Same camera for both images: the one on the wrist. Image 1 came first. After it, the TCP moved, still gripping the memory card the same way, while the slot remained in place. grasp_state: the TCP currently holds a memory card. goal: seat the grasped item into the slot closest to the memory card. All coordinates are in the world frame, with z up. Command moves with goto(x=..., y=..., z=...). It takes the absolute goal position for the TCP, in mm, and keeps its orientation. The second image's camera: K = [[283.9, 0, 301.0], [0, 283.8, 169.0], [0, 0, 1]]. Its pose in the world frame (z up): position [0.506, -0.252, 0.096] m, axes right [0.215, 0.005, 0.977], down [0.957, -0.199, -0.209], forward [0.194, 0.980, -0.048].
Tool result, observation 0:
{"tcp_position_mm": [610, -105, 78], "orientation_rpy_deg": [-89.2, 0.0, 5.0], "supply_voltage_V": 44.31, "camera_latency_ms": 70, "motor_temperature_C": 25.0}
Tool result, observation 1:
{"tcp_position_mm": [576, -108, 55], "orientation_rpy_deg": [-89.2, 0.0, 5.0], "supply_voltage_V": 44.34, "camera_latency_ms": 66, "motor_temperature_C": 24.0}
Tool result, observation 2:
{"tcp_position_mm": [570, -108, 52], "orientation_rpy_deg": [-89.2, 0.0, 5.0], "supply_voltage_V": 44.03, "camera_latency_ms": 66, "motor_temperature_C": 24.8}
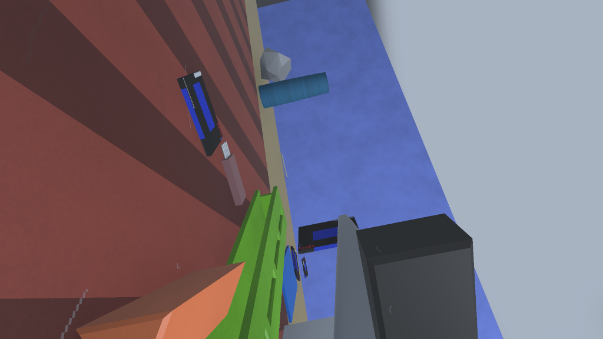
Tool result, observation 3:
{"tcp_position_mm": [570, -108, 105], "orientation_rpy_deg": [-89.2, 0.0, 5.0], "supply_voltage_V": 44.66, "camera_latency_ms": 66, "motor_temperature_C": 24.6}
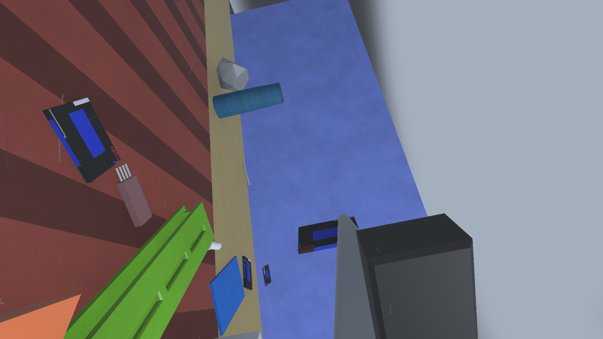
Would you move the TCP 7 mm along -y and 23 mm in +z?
goto(x=570, y=-115, z=128)
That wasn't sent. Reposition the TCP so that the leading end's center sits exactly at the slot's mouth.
goto(x=570, y=-114, z=41)
